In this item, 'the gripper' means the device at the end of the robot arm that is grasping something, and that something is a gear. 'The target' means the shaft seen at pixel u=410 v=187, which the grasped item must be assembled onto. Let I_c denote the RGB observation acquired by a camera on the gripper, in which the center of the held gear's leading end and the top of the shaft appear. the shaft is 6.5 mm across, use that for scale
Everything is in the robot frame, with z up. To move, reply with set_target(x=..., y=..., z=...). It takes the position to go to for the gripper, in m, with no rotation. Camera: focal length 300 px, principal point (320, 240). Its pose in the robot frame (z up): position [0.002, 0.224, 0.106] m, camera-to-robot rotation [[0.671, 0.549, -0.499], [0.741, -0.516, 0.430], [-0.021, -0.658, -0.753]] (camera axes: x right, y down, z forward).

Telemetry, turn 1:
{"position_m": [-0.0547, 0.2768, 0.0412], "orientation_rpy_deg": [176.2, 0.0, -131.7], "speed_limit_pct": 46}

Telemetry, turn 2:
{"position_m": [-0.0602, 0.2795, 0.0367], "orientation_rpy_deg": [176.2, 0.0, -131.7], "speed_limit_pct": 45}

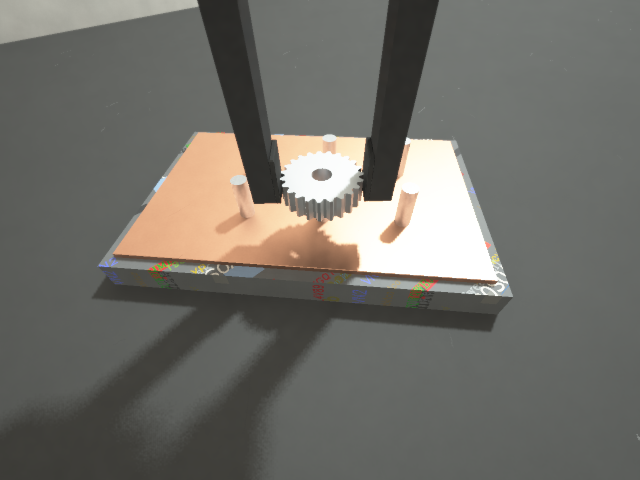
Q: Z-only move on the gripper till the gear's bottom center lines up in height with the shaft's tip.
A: set_target(x=-0.0602, y=0.2795, z=0.0349)
